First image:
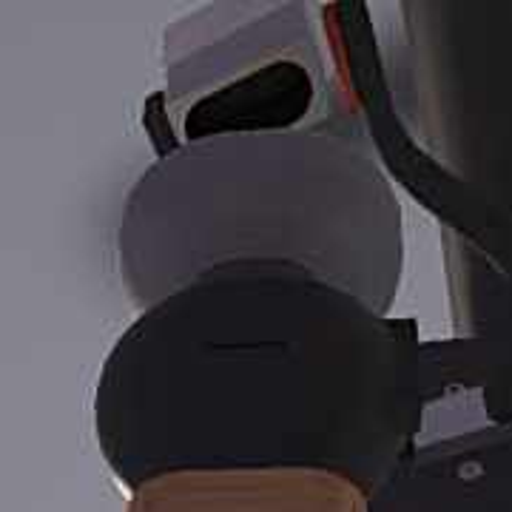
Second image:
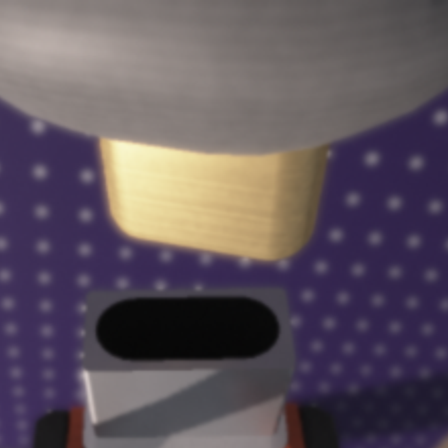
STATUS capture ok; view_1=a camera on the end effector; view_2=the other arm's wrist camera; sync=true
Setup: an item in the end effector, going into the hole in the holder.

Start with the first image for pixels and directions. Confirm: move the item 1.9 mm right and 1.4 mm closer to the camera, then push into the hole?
No. That move goes the wrong way. Swing the item's rear end 3 degrees right, pivoting on its tip. Roll it 19 degrees counterclockwise, as seen from its rear end. Shift the item 1.9 mm left and 1.4 mm closer to the camera. Then slide it straight in.

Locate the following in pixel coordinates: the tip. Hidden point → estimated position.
(262, 173)

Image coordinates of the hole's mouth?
(247, 111)

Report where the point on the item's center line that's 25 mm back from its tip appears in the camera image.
(257, 285)

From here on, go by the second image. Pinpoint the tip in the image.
(209, 224)

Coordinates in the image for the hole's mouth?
(187, 327)

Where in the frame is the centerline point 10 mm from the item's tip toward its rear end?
(210, 102)

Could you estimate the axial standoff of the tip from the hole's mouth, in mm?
14.6

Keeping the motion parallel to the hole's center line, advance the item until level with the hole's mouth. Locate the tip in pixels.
(200, 341)

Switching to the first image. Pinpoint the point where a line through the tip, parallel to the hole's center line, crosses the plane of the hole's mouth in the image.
(260, 120)
